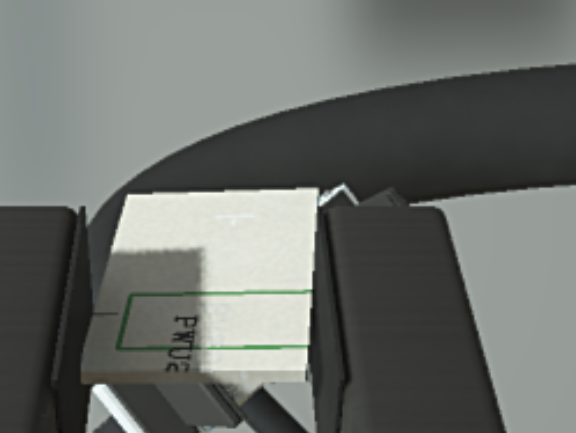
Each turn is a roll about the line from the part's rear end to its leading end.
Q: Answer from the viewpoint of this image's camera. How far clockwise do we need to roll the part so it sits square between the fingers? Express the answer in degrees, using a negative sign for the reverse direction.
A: +7
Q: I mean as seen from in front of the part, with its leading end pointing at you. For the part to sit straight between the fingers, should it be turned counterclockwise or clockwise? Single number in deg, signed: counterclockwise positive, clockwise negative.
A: +7
